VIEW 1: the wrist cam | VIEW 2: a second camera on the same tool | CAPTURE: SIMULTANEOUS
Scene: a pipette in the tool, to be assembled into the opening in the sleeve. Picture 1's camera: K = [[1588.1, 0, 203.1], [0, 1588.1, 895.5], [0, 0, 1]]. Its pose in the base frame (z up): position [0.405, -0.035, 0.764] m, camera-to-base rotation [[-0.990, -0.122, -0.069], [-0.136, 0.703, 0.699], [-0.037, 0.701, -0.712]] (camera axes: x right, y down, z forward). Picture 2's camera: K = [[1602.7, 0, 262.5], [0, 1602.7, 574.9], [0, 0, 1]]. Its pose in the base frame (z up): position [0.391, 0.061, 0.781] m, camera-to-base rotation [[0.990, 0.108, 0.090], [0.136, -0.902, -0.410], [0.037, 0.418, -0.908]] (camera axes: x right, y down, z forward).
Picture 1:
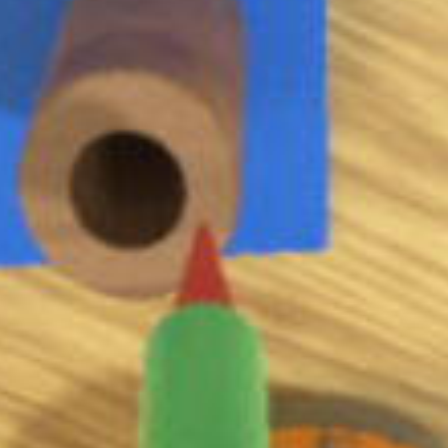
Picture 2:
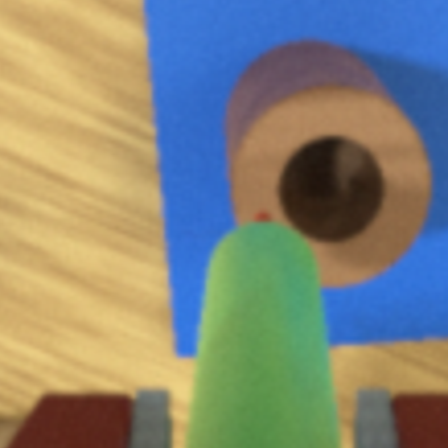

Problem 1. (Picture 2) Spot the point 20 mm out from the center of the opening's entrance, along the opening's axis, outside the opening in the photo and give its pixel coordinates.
(346, 229)
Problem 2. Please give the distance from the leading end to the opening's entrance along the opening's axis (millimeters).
11 mm
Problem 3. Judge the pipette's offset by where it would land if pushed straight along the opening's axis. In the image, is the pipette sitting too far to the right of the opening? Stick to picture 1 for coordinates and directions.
Yes
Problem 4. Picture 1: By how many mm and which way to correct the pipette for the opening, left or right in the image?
8 mm left
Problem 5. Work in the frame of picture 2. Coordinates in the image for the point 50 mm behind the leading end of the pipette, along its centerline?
(263, 350)
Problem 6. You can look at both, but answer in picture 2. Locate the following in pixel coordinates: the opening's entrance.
(331, 190)
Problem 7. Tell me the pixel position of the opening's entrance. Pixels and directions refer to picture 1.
(127, 192)
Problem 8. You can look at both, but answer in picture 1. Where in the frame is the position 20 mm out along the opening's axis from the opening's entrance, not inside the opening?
(112, 276)
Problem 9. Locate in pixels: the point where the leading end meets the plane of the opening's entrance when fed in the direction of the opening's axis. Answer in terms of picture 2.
(259, 196)
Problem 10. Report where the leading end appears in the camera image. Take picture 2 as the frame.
(263, 218)
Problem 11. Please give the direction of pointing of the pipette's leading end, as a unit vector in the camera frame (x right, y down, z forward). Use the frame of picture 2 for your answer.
[0.00, -0.41, 0.91]
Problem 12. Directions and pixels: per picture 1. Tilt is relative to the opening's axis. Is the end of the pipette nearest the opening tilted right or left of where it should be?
left
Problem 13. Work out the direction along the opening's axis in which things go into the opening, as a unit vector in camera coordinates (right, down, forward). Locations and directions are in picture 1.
[0.04, -0.70, 0.71]
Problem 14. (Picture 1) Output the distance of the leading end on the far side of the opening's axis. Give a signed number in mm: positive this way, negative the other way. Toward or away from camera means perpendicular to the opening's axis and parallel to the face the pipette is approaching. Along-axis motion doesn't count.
-2
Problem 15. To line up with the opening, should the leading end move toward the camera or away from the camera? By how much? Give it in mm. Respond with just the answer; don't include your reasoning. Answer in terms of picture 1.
away, 2 mm
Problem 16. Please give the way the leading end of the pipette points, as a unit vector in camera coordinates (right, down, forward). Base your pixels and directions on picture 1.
[0.00, -0.71, 0.70]
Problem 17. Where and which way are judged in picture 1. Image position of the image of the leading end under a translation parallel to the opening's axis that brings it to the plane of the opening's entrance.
(207, 186)
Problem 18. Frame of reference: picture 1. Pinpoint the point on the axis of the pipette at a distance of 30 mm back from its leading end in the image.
(203, 383)
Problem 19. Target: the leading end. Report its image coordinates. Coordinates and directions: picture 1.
(203, 231)
